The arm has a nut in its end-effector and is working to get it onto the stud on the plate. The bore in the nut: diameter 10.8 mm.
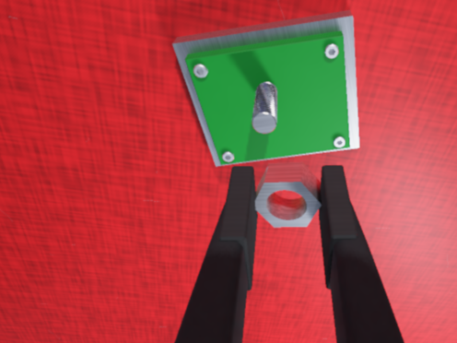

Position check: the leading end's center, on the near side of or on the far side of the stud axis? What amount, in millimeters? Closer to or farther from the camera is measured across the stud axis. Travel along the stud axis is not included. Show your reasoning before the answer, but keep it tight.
Leading end at [289, 184], stud at [264, 123]
Gap along the axis ≈ 47.6 mm
Pushed straight on, it lands at [288, 104]
Its miss has a component of 20.5 px to the near side
Scale that way ≈ 2.27 px/mm
Offset = 20.5 / 2.27 = 9.0 mm
Answer: near side, 9.0 mm
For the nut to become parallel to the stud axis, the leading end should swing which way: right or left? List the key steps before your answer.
Leading end at [289, 184]
10 mm back along its center line: [285, 209]
If it were straight, that would be at [290, 209]
The difference has a component of 4.3 px left
At about 3.85 px/mm, that's 4.3 / 3.85 = 1.1 mm
Its rear end leans asin(1.1 / 10) = 6° that way, so its leading end points right
Answer: left
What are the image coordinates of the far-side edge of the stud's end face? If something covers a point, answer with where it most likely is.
[264, 133]
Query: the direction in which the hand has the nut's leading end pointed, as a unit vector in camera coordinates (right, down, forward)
[0.08, -0.62, 0.78]
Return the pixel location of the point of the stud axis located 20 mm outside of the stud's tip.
[261, 152]
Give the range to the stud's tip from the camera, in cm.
14.7 cm
